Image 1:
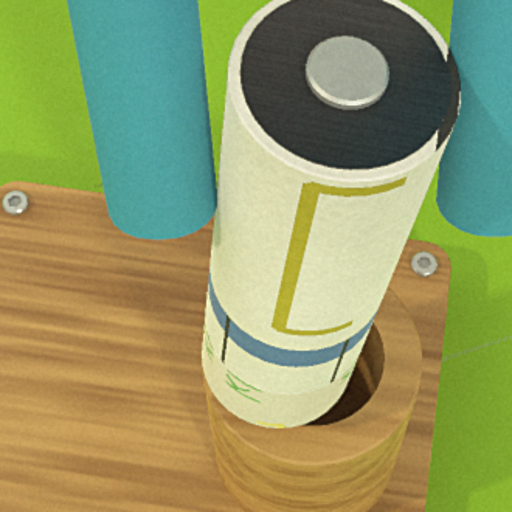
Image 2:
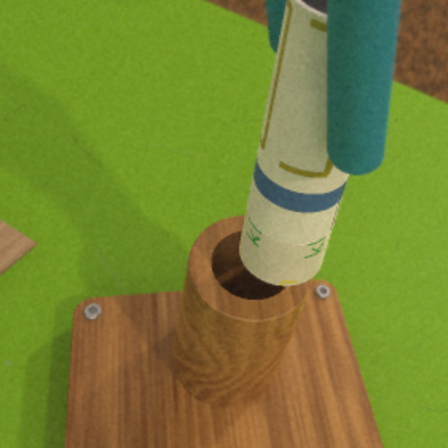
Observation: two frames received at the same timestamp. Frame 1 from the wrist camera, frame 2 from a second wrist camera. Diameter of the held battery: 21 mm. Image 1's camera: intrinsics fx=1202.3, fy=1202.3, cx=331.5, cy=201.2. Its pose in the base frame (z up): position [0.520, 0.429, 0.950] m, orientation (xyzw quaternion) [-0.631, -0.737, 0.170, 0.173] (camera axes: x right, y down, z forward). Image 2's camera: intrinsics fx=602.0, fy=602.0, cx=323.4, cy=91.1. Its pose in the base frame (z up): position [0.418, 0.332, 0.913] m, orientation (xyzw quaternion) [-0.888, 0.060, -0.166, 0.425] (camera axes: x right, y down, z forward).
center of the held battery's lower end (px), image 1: [277, 356]
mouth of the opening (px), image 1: [312, 355]
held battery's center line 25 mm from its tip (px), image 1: [295, 283]
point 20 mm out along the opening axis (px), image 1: [316, 303]
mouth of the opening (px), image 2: [252, 263]
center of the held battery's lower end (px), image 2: [281, 252]
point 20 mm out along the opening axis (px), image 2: [266, 213]
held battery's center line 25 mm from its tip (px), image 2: [299, 177]
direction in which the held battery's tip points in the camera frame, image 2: [-0.21, 0.83, 0.52]
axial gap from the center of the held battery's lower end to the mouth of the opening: 10.3 mm
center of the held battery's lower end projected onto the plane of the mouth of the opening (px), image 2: [273, 277]
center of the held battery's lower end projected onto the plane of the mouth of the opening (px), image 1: [277, 380]
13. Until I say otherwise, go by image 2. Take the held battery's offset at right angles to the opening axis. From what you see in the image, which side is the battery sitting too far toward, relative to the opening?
The right
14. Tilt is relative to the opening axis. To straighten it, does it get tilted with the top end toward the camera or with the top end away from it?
Top toward
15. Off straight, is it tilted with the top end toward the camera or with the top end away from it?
Top away
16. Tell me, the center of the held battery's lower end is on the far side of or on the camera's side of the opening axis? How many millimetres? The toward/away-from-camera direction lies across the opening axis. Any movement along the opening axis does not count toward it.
2.2 mm to the camera's side
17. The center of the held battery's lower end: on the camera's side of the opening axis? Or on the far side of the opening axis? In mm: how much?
2.2 mm to the camera's side
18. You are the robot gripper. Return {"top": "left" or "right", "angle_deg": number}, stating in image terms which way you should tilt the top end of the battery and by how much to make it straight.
{"top": "right", "angle_deg": 3}
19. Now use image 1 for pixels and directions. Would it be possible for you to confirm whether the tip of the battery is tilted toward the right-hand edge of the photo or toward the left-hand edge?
It is tilted toward the left-hand edge.
